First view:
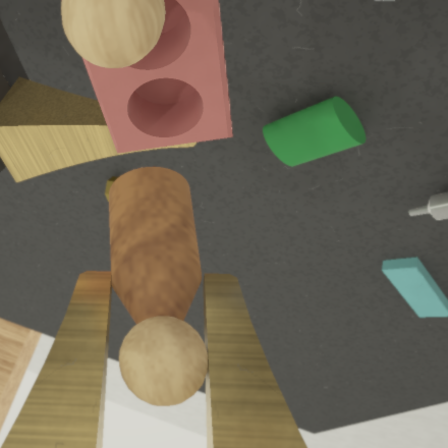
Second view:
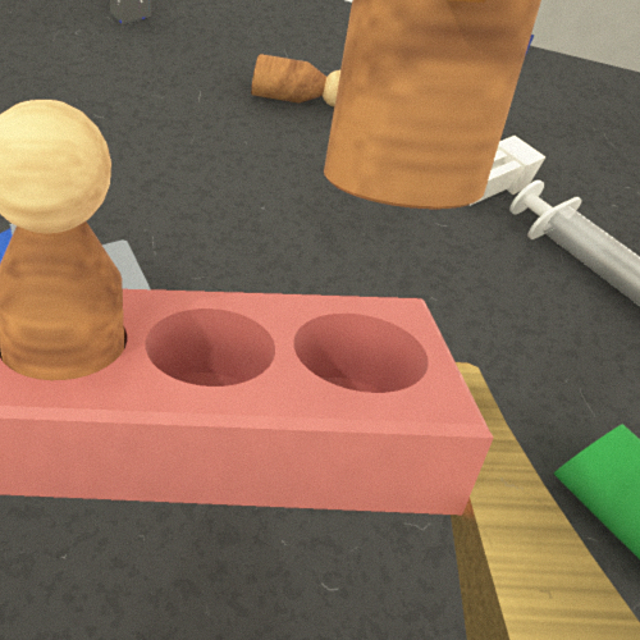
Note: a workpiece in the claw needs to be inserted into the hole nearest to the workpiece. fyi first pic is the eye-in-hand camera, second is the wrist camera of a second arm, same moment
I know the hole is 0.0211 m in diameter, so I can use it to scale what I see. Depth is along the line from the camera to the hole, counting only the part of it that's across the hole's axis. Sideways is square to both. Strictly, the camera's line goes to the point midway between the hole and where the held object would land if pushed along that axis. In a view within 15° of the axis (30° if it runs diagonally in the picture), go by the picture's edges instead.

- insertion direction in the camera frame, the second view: [-0.01, 0.82, 0.57]
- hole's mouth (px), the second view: (359, 349)
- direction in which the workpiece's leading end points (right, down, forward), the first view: [-0.04, -0.84, 0.54]
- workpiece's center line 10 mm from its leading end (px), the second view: (419, 104)

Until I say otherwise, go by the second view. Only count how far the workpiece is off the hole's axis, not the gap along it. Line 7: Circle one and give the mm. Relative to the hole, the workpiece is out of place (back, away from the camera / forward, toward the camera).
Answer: Forward, toward the camera, 3.7 mm

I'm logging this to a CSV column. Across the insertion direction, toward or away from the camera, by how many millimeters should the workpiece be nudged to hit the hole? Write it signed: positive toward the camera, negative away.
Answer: -3.7

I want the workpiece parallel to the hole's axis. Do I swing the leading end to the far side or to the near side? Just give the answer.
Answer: far side
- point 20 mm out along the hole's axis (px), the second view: (384, 239)
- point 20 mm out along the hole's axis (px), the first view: (164, 162)
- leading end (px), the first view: (149, 192)
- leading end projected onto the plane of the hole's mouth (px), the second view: (360, 363)
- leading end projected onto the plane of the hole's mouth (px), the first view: (151, 109)
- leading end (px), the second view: (401, 183)
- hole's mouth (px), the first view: (165, 109)

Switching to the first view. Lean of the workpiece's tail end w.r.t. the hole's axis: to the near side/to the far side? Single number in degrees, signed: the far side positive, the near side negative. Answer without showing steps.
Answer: 0.7
